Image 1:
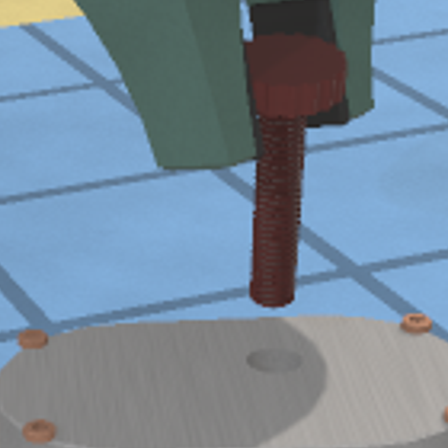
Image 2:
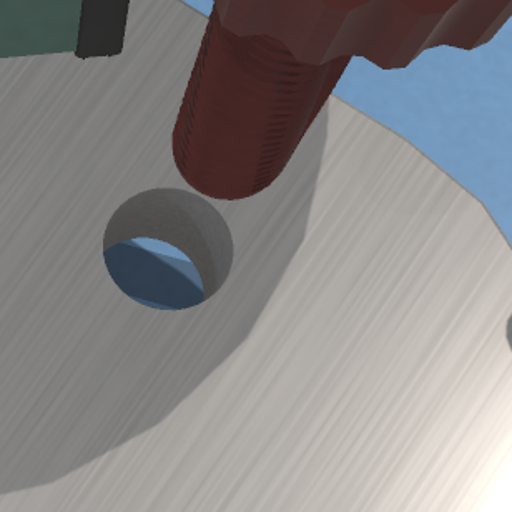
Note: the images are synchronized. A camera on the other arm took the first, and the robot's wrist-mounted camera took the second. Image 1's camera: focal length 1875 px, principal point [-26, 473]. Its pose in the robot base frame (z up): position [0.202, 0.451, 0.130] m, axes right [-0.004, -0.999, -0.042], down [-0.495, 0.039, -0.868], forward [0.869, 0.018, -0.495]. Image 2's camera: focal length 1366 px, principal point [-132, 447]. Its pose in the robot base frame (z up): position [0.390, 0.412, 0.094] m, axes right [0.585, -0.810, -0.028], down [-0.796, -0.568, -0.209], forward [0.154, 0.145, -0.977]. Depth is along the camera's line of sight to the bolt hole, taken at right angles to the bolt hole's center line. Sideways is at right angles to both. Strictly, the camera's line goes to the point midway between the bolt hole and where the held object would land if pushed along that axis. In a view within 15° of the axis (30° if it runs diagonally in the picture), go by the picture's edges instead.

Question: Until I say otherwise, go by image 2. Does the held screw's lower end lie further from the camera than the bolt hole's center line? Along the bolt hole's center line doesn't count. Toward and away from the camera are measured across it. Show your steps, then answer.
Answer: Image 2: leading end at [229, 146], bolt hole at [168, 248]
Image 1: leading end at [272, 296], bolt hole at [274, 360]
Let g be the gap along the axis, d the offset away from image 2's camera, and s the offset to the right in image 2
s ≈ 0.3 mm
In image 2 it looks 5.9 mm out along the axis: 0.39 g + 0.92 d = 5.9
In image 1 it looks 8.2 mm out along the axis: 0.9 g + 0.43 d + 0.12 s = 8.2
Solving: g = 7.5 mm, d = 3.2 mm
Answer: Yes
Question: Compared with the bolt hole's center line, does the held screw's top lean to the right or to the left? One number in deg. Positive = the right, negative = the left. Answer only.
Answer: -1
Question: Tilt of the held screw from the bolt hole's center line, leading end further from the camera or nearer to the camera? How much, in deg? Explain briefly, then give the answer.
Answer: If it were straight, the held screw would be seen about 27° from end-on
It's seen about 19° from end-on
Its top leans 27 - 19 = 8° nearer to the camera, so its leading end points further from the camera
Answer: Further, 8 deg
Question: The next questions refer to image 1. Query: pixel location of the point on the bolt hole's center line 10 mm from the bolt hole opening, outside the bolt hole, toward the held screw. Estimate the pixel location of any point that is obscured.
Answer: [277, 290]
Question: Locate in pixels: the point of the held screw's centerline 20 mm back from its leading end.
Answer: [280, 159]
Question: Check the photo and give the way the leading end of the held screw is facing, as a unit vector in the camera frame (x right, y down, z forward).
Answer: [0.05, 0.79, 0.61]
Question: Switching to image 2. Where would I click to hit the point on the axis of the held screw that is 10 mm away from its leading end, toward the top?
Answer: [261, 75]
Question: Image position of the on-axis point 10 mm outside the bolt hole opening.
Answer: [205, 177]
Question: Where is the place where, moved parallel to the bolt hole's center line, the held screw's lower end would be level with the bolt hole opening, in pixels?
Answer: [198, 203]
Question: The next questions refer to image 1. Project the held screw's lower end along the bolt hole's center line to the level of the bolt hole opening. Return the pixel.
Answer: [270, 349]
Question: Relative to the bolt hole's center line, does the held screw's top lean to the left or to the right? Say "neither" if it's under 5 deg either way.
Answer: neither
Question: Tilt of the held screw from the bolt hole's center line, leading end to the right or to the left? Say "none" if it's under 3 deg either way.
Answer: none
